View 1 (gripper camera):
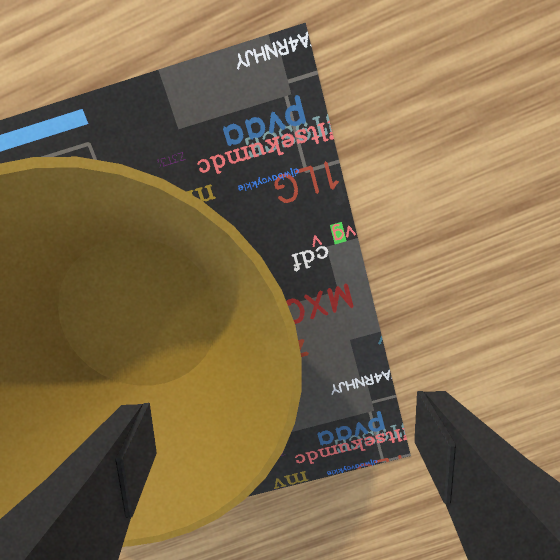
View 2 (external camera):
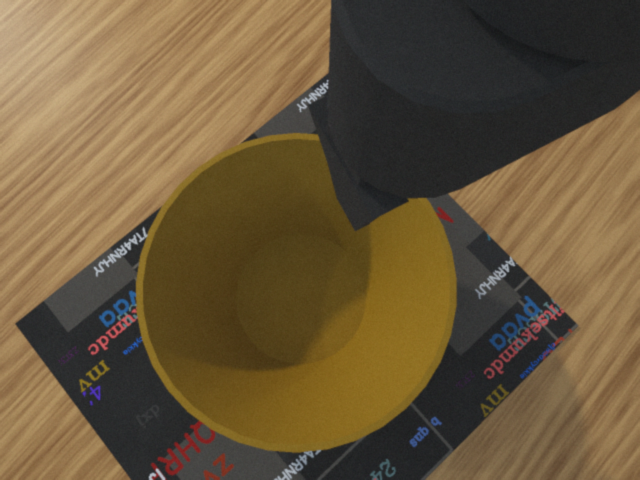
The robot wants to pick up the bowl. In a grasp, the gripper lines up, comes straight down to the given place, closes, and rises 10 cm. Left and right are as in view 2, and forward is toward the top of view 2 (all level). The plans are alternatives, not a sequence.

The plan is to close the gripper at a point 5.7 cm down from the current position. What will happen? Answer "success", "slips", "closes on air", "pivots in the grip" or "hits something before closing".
pivots in the grip

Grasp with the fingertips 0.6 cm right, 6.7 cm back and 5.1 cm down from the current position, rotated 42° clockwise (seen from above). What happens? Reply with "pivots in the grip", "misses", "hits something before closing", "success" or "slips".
pivots in the grip
